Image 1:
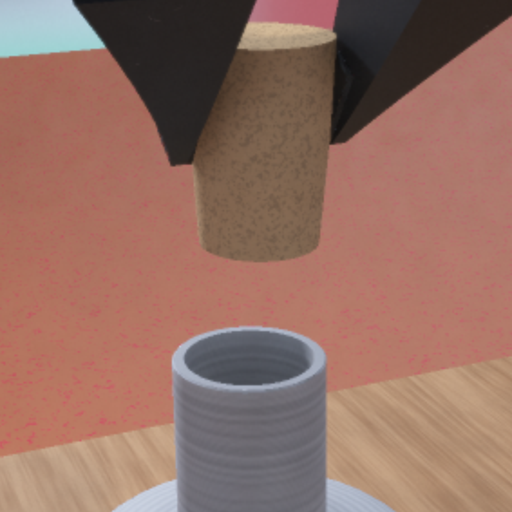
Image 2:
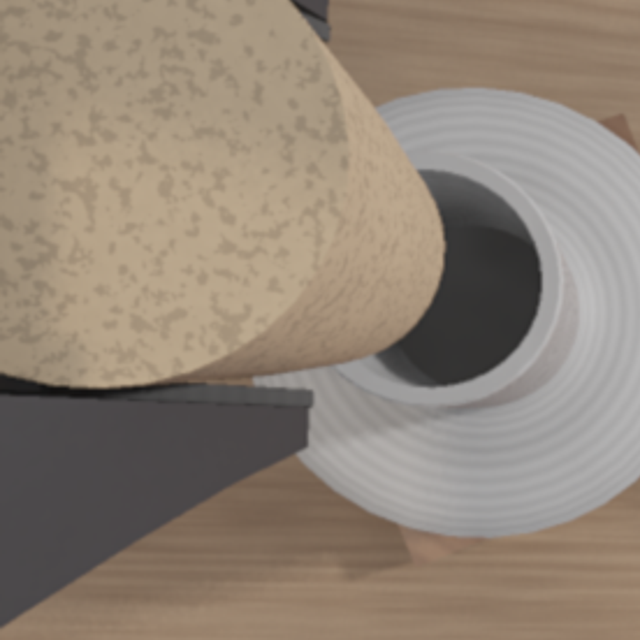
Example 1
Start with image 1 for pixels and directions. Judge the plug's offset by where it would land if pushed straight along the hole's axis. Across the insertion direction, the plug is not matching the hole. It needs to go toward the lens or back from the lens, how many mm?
Back from the lens, 5 mm.
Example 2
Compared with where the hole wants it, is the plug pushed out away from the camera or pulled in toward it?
Pulled in
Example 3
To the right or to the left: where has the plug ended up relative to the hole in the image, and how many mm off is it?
To the right, 2 mm
